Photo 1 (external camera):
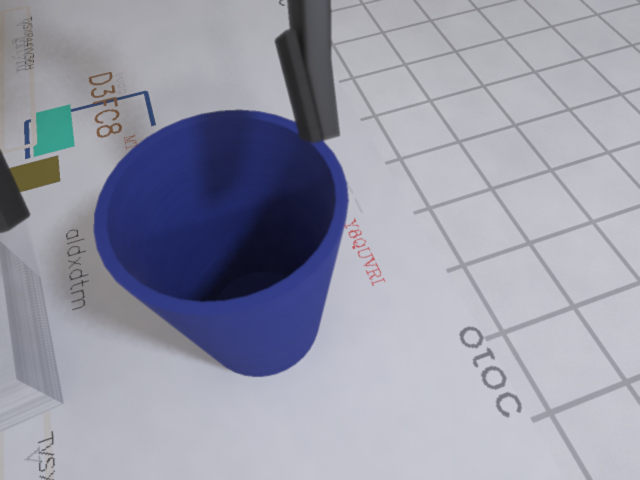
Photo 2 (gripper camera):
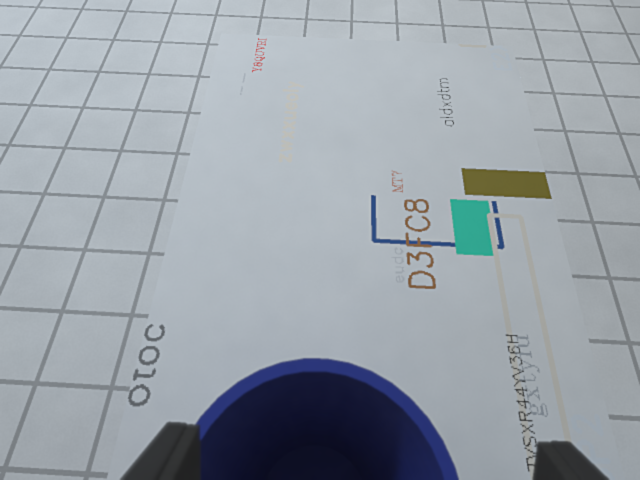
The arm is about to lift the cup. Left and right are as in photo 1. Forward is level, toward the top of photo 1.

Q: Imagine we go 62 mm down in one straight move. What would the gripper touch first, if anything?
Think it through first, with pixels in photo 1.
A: Path of the gripper's tip: [170, 180] to [224, 299]
Height above the table: 107 mm to 44 mm
After 24 mm, a finger hits the cup at [335, 196].
Answer: The cup
